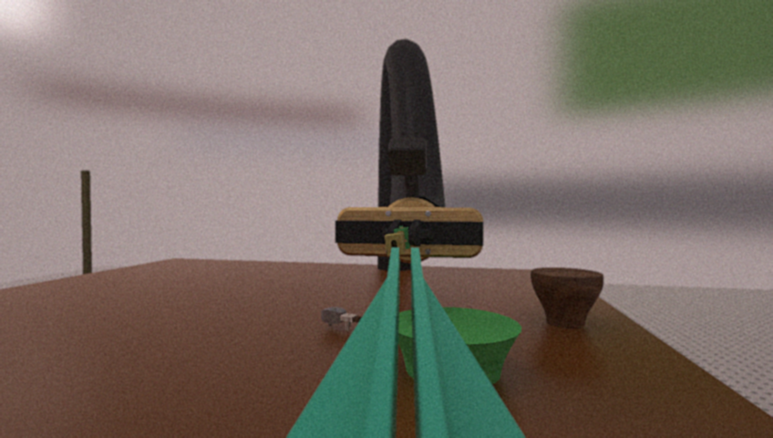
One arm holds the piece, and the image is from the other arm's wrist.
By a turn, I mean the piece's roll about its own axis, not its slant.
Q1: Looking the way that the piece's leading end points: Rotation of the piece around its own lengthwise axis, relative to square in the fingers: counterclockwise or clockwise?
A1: clockwise

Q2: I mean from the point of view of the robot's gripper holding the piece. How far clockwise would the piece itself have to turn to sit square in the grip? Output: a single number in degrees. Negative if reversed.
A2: -8

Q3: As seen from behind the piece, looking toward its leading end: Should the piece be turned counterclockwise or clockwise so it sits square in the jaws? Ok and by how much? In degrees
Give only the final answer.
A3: counterclockwise, 8 degrees

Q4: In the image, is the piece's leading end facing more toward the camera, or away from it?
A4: toward
